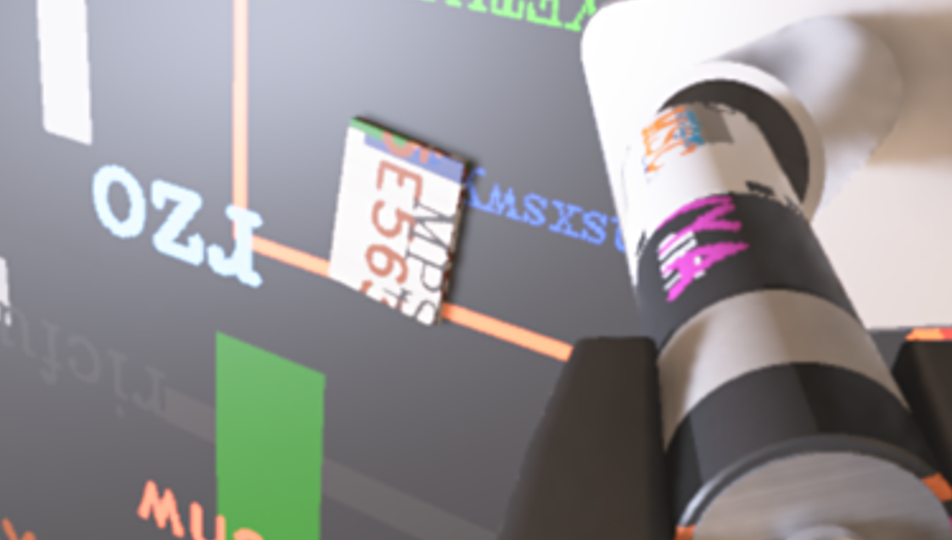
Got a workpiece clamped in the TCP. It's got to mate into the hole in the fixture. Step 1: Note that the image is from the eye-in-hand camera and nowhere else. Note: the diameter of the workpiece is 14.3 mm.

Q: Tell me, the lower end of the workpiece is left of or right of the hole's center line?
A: left
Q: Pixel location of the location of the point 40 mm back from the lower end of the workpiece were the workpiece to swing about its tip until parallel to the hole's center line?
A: (463, 335)
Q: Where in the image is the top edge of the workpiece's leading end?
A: (700, 101)
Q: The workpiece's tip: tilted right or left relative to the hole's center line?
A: left
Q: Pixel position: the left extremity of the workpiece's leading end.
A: (620, 177)
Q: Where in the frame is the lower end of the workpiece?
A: (696, 173)
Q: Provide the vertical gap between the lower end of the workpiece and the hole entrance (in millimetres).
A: 3 mm
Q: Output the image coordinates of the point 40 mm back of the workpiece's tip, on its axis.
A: (779, 435)
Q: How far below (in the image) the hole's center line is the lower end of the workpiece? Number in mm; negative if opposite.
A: 0
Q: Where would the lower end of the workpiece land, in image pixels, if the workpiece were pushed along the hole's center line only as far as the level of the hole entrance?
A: (708, 165)
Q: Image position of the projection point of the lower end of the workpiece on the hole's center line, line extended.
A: (712, 172)
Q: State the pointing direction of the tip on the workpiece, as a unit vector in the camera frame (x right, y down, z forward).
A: [-0.01, -0.37, 0.93]
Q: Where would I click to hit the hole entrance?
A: (723, 164)
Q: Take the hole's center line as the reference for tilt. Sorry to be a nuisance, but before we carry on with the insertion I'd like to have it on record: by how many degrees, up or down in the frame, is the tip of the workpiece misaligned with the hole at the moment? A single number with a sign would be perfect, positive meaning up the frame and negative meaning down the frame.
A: +6°
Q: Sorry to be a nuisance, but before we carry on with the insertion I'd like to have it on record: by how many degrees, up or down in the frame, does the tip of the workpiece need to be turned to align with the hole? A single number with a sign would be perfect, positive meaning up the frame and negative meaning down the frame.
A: -6°
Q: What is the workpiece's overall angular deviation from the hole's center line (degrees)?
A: 28°
